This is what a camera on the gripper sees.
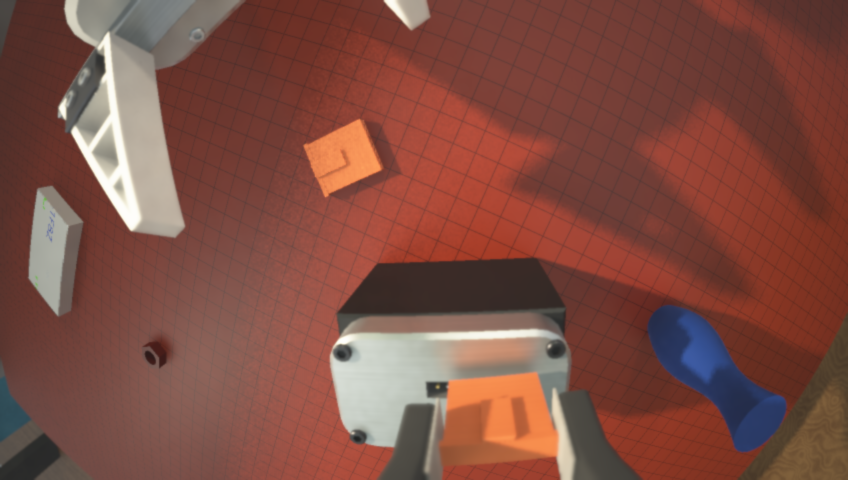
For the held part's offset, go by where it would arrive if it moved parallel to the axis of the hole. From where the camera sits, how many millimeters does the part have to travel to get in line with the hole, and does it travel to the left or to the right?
7.2 mm, to the left
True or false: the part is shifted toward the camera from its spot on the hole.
True
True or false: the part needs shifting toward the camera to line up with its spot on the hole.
False
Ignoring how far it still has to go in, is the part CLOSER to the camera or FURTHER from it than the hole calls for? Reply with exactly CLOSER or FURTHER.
CLOSER
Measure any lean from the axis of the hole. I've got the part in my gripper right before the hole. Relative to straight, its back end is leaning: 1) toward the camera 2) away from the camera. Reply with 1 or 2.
1
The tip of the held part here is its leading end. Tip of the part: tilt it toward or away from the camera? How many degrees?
Toward, 2°
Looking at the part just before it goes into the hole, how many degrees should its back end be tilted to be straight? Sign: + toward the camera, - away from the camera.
-2°
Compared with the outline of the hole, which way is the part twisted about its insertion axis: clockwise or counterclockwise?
It's twisted counterclockwise.
